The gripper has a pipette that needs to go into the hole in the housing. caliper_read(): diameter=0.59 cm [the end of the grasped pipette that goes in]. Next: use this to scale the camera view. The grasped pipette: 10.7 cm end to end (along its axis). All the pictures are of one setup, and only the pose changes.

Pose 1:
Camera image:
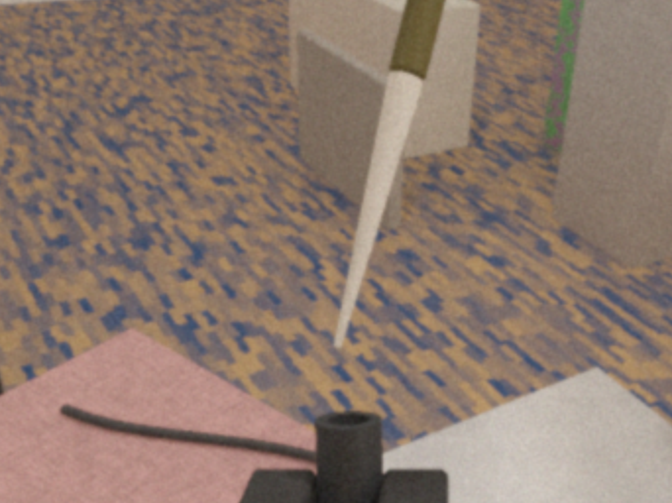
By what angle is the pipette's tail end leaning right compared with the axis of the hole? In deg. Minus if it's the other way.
15
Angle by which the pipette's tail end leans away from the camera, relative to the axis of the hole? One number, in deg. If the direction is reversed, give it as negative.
10
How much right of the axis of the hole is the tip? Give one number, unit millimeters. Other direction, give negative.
-2
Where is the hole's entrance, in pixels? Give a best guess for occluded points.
(348, 419)
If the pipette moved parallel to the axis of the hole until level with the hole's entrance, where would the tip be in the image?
(338, 415)
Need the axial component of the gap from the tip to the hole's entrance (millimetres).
12

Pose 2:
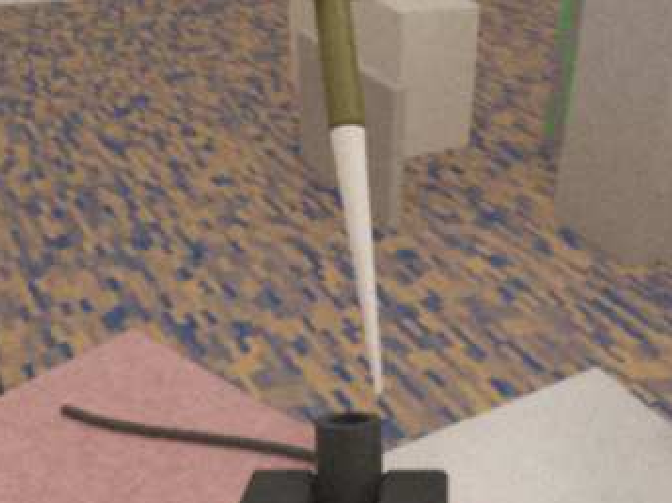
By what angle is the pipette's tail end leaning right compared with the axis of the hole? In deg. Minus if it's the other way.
-6
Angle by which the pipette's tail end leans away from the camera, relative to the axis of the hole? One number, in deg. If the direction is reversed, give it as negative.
21
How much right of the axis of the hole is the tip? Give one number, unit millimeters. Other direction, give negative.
5
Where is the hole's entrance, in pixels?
(348, 419)
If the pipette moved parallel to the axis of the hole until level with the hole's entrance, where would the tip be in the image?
(379, 416)
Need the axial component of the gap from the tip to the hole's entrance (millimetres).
4

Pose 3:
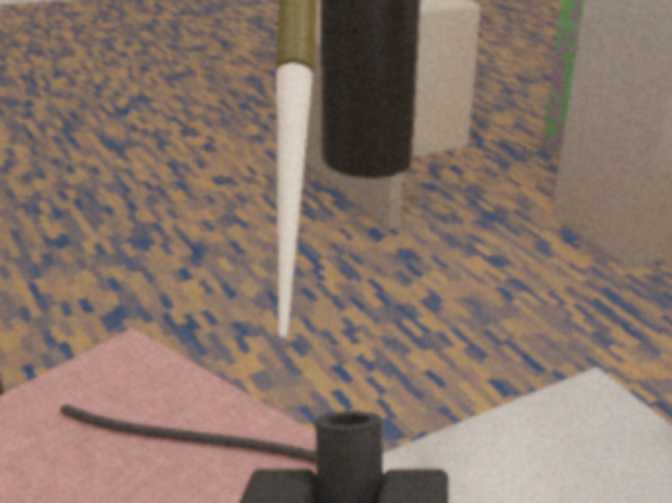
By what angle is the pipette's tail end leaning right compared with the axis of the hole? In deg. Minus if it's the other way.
3
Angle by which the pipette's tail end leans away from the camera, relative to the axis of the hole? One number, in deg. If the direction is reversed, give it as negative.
26
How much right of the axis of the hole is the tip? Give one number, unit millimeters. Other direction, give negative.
-10
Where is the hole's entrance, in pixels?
(348, 419)
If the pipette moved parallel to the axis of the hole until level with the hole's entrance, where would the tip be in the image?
(285, 430)
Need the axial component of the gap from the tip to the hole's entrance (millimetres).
15

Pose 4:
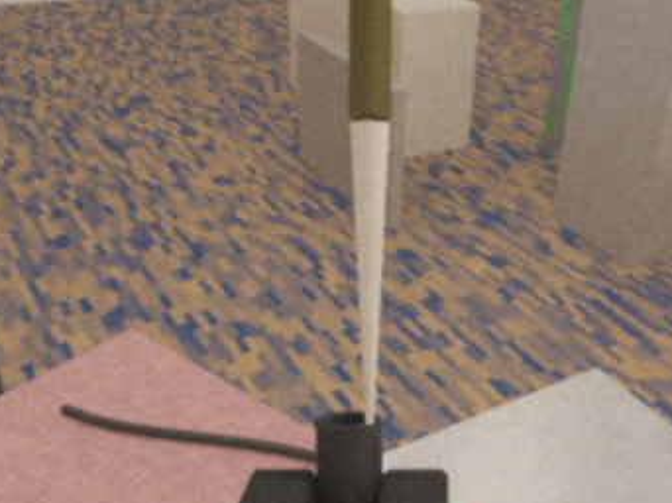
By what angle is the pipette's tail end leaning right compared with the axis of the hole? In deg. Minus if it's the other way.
1
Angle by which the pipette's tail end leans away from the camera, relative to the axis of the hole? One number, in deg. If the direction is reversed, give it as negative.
3
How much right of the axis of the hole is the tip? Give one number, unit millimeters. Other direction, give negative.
3
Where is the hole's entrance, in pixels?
(348, 419)
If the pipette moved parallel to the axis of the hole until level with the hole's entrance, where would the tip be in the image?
(369, 428)
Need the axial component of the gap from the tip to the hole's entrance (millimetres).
1

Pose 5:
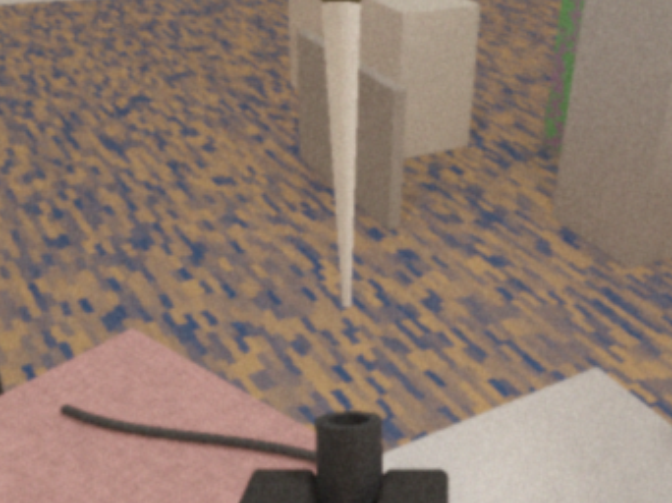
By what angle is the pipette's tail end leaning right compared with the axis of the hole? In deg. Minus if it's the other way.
0
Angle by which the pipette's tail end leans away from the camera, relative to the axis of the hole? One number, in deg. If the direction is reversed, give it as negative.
0
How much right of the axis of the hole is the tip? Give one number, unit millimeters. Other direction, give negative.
0
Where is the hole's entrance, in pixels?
(348, 419)
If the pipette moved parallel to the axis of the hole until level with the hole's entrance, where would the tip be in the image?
(348, 419)
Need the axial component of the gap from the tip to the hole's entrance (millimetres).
19

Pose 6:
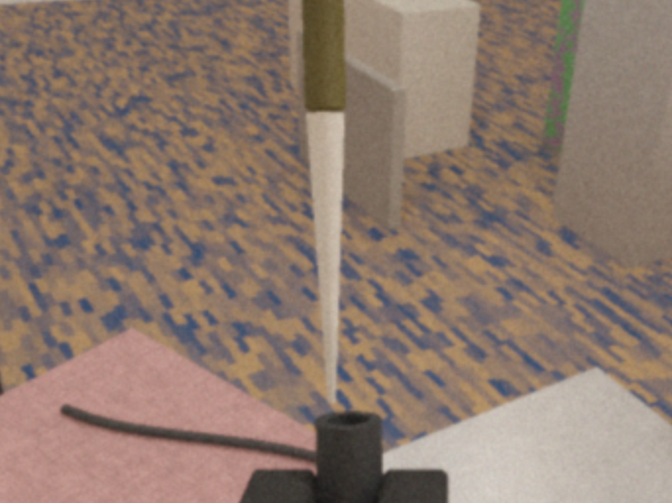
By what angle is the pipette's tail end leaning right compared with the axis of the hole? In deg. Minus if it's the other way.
0
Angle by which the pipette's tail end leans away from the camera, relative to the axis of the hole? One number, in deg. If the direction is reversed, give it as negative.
0
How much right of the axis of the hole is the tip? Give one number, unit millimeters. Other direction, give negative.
-3
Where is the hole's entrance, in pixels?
(348, 419)
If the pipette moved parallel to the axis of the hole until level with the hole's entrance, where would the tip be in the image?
(331, 417)
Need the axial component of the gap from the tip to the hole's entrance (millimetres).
3

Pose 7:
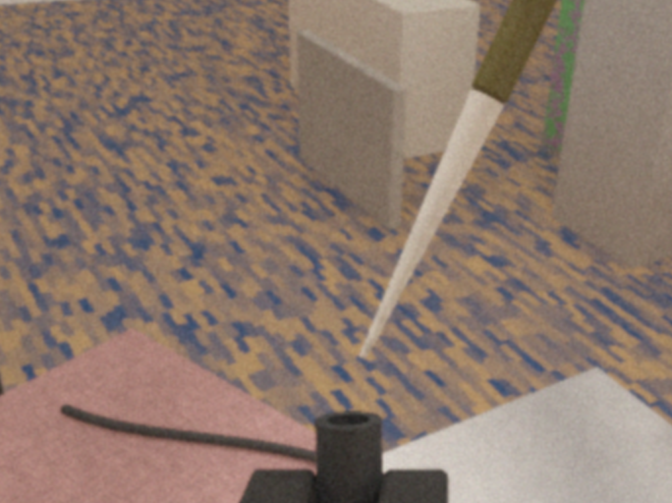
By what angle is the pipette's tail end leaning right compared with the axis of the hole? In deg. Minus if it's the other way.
26
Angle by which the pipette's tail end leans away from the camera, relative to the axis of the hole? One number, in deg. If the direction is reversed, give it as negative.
1
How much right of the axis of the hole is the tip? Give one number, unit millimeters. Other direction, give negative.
2
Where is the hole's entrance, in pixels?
(348, 419)
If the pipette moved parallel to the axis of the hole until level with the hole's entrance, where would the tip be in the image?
(363, 416)
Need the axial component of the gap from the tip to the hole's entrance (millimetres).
10

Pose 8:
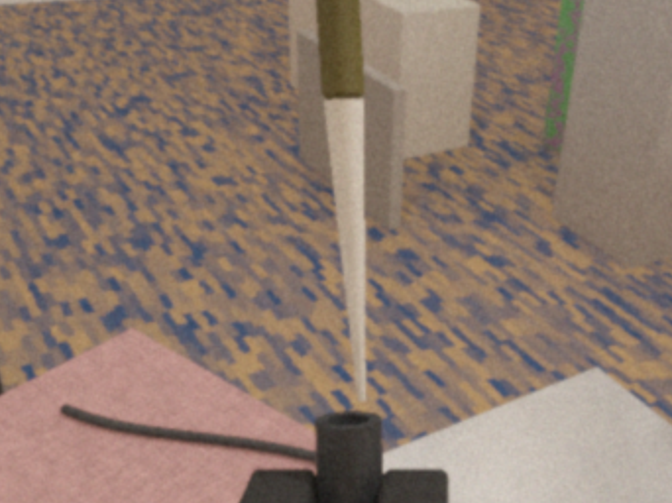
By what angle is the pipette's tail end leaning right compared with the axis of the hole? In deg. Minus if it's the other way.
-2
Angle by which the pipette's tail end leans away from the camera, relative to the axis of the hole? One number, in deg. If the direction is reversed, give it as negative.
-2
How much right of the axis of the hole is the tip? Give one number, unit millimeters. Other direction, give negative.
2
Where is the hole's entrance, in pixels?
(348, 419)
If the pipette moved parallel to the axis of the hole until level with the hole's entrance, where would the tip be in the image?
(361, 425)
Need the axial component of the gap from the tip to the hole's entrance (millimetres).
4
